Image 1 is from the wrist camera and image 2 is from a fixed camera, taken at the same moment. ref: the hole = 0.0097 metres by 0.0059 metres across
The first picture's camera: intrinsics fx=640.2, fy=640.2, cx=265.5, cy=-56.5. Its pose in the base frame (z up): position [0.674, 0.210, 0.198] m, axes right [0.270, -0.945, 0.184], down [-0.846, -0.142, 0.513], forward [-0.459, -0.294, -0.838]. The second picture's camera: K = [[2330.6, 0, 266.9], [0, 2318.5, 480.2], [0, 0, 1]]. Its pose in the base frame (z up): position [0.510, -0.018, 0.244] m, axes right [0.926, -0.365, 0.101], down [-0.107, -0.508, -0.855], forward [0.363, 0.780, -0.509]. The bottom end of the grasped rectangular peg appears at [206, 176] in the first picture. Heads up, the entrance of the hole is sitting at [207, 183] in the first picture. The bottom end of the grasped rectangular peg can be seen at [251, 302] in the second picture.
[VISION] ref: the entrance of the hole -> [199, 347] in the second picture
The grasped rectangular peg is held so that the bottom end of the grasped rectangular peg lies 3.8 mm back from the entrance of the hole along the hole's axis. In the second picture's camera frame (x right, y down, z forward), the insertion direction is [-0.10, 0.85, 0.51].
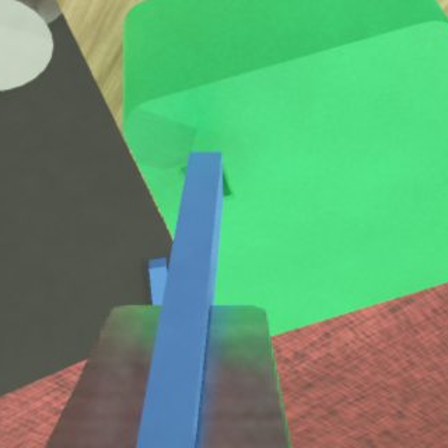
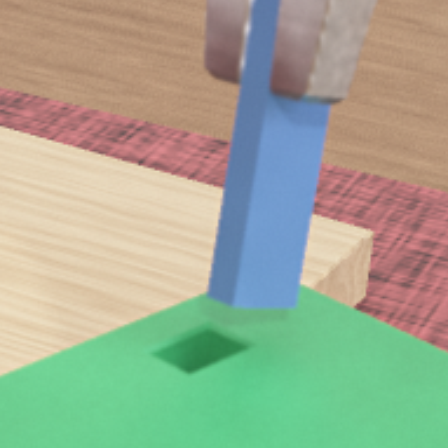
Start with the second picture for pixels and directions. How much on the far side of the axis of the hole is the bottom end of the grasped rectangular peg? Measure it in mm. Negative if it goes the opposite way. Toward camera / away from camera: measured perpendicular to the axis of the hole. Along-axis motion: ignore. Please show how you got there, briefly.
The second picture: leading end at [251, 302], hole at [199, 347]
The first picture: leading end at [206, 176], hole at [207, 183]
Let g be the gap along the axis, d the offset away from the second picture's camera, and s the offset to the right in the second picture
s ≈ 4.9 mm
In the second picture it looks 5.3 mm out along the axis: 0.89 g + 0.46 d - 0.01 s = 5.3
In the first picture it looks -1.0 mm out along the axis: 0.79 g - 0.41 d - 0.46 s = -1.0
Solving: g = 3.8 mm, d = 4.3 mm
So: 4.3

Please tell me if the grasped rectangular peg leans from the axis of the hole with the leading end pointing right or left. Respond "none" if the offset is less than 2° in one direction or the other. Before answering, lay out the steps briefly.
Leading end at [251, 302]
20 mm back along its center line: [282, 115]
If it were straight, that would be at [270, 127]
The difference has a component of 11.1 px right
At about 9.74 px/mm, that's 11.1 / 9.74 = 1.1 mm
Its back end leans asin(1.1 / 20) = 3° that way, so its leading end points left
So: Left

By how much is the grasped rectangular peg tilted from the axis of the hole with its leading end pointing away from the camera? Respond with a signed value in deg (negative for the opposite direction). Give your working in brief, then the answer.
If it were straight, the grasped rectangular peg would be seen about 64° from end-on
It's seen about 80° from end-on
Its back end leans 80 - 64 = 16° away from the camera, so its leading end points toward the camera
So: -16

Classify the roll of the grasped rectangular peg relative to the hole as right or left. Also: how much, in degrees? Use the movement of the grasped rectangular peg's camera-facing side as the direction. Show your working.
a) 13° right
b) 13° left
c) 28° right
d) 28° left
Across its leading end, its midline runs from [219, 301] to [282, 303]
Matched to the hole, that would run from [225, 304] to [276, 301]
So it's rolled about 13° left
So: b
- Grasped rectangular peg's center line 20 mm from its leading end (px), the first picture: [191, 289]
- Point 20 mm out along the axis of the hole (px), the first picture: [223, 309]
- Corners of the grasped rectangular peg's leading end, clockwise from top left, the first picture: [189, 152], [221, 152], [223, 200], [191, 200]
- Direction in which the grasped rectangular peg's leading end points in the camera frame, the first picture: [0.00, -0.32, 0.95]
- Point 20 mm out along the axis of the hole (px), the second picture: [217, 172]
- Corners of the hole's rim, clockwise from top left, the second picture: [147, 350], [210, 324], [251, 344], [189, 371]
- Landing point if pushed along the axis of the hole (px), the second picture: [247, 334]
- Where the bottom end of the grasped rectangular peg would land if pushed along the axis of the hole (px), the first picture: [203, 156]

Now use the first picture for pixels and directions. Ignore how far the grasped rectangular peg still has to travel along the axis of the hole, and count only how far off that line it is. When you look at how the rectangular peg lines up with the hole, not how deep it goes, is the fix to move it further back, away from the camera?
Yes

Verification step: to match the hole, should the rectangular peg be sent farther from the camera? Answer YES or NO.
YES
